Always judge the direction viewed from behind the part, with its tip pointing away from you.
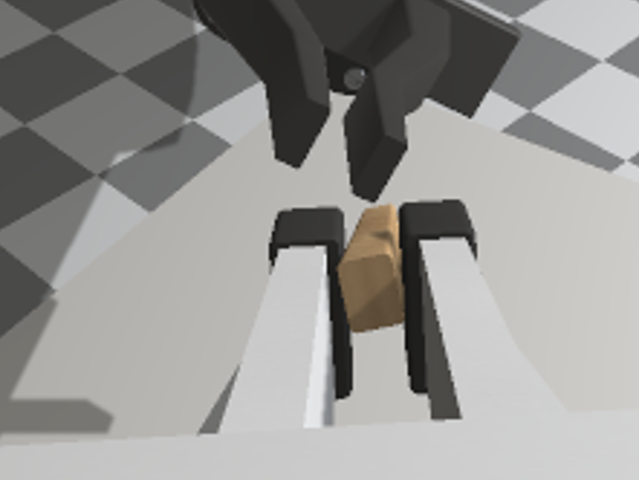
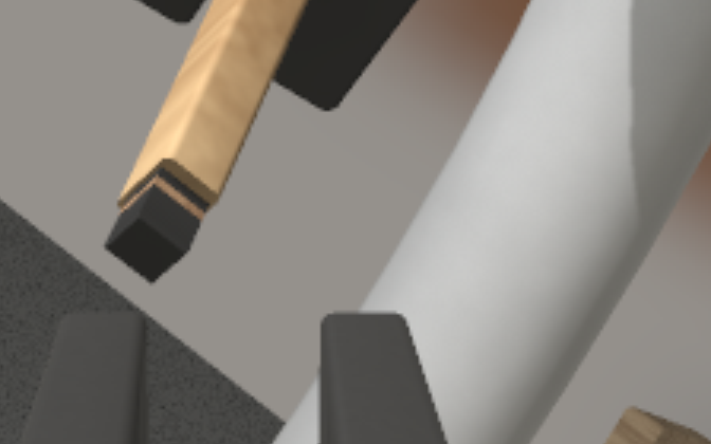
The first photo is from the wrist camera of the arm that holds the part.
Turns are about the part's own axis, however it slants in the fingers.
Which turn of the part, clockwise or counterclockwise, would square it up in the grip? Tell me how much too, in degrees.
clockwise, 8.8°
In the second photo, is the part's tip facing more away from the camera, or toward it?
toward
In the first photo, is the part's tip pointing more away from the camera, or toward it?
away
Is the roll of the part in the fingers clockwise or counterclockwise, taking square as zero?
counterclockwise
